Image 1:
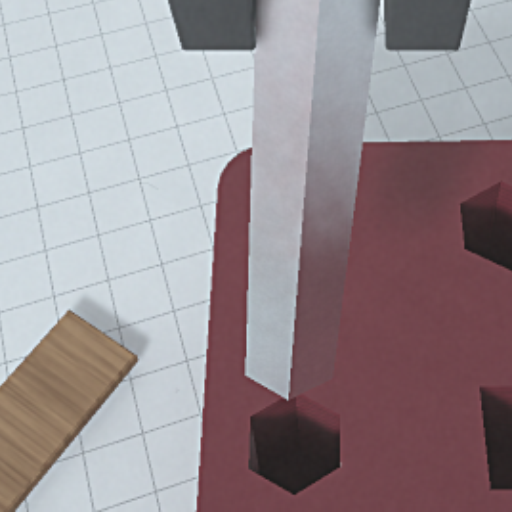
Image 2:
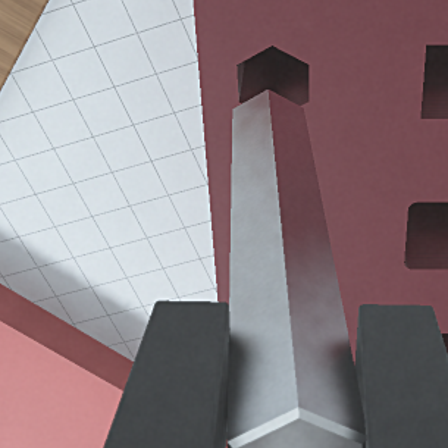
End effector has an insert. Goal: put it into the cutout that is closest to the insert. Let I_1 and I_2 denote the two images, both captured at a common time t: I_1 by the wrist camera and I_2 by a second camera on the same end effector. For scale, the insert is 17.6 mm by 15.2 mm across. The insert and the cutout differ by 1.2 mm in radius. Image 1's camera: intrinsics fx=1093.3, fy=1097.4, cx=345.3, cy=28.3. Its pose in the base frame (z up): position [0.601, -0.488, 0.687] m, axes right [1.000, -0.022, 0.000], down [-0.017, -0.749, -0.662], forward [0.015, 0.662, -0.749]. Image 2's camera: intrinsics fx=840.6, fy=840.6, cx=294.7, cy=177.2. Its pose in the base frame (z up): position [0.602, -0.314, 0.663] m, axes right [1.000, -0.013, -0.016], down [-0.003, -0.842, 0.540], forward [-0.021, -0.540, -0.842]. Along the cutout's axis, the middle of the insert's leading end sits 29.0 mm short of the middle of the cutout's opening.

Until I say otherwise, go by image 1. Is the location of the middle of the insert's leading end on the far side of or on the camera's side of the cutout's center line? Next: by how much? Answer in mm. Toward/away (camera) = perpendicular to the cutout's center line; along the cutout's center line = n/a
3.9 mm to the far side

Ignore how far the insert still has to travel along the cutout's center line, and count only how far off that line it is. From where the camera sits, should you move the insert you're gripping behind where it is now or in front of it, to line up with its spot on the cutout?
In front

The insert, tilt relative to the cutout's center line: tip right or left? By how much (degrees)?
5.2° left

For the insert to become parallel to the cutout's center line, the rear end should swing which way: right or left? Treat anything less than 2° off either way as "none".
Left

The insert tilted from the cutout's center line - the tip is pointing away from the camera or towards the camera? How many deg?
6.5° towards

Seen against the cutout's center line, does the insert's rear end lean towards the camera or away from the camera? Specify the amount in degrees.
6.5° away

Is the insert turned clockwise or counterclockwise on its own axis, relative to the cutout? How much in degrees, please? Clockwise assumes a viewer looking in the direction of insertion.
1.3° clockwise

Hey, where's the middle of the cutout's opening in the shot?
[294, 441]

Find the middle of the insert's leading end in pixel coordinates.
[289, 356]

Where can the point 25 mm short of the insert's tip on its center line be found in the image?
[296, 272]

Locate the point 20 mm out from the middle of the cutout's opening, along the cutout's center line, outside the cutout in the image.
[290, 399]

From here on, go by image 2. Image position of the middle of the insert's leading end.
[268, 126]

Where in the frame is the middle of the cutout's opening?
[273, 83]

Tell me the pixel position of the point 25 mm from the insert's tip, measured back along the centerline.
[272, 175]

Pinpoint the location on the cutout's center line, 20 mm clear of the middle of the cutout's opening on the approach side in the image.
[270, 122]

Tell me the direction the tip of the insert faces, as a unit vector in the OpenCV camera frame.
[-0.06, -0.43, 0.90]

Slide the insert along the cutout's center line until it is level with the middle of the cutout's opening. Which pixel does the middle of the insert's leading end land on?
[273, 69]

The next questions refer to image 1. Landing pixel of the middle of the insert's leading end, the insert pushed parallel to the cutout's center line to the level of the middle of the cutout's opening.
[295, 421]

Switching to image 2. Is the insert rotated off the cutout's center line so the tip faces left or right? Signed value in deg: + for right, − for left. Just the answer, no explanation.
-3.7
